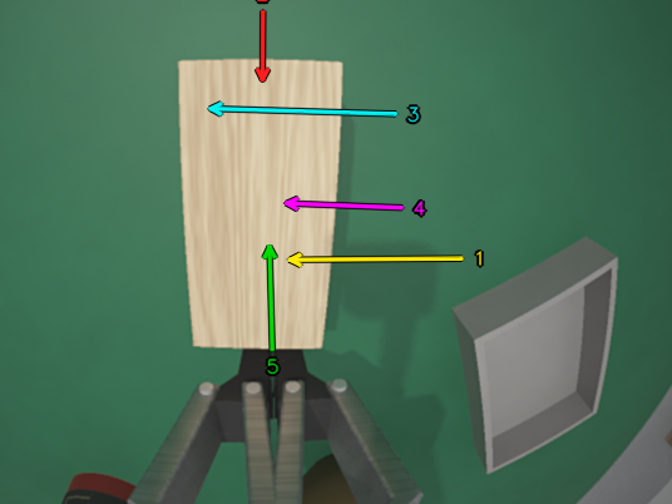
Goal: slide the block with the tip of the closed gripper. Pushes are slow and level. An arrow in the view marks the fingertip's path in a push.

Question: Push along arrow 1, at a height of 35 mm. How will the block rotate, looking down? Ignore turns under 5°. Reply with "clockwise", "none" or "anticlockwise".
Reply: clockwise
